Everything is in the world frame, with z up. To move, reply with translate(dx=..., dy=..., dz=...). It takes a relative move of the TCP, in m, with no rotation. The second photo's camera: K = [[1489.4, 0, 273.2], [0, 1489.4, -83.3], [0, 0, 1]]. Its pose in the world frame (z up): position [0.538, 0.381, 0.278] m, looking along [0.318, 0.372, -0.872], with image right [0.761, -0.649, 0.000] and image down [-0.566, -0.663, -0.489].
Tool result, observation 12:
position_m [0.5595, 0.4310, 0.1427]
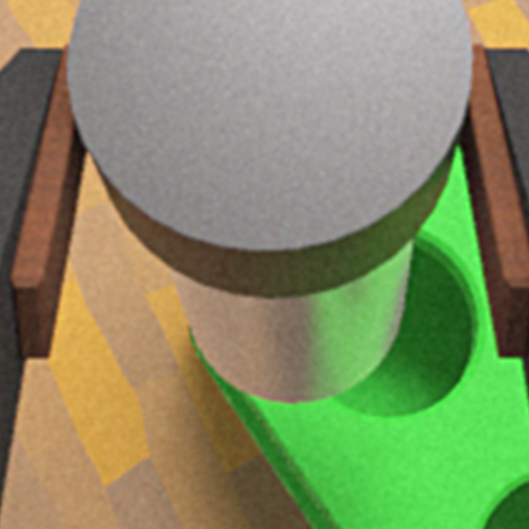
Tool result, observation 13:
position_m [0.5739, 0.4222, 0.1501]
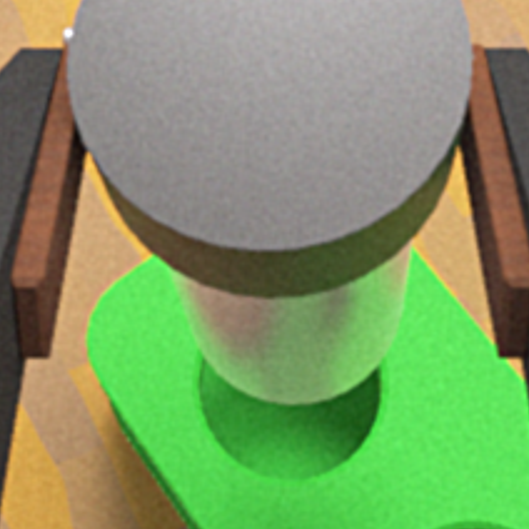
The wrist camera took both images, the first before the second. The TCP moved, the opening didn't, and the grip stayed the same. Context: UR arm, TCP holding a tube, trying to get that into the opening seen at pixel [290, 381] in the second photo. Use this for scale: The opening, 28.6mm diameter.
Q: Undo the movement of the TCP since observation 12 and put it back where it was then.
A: translate(dx=-0.0144, dy=0.0088, dz=-0.0074)

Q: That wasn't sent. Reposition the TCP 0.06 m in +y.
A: translate(dx=0.0000, dy=0.0600, dz=0.0000)
